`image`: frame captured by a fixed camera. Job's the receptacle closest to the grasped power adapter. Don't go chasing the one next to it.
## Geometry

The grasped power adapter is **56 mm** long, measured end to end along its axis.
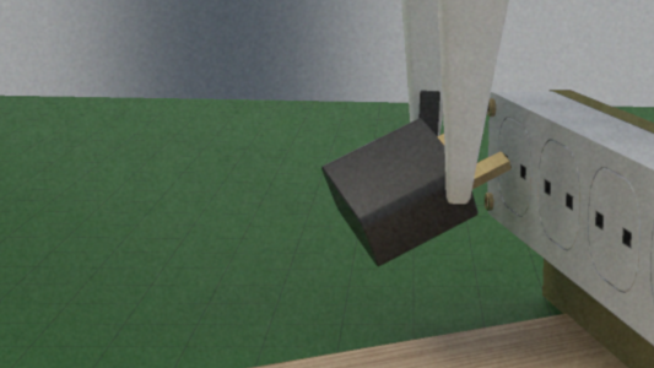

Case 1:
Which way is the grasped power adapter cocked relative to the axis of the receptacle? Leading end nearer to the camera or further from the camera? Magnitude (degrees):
1° nearer
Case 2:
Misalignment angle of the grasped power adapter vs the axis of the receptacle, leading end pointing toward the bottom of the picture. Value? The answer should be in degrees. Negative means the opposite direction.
-25
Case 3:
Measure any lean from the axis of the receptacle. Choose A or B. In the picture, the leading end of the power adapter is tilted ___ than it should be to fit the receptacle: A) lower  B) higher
B
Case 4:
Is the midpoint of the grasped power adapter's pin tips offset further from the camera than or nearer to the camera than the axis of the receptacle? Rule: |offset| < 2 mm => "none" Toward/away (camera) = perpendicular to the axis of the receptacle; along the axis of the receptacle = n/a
nearer
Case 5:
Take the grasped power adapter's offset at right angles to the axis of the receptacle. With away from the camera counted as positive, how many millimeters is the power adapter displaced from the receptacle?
-3.2 mm
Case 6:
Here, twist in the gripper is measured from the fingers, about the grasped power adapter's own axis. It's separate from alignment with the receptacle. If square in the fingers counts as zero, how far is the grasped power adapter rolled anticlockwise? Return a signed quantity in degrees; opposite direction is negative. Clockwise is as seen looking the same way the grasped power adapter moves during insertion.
-26
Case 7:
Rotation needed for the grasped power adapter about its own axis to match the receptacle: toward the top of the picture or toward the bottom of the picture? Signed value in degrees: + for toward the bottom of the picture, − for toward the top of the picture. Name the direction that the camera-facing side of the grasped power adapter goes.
-25
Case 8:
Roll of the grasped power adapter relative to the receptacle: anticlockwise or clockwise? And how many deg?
25° clockwise
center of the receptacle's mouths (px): (513, 166)
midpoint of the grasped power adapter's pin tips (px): (492, 143)
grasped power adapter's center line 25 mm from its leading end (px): (429, 175)
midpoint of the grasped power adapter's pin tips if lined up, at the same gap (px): (490, 166)
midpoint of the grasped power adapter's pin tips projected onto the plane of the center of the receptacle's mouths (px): (516, 142)
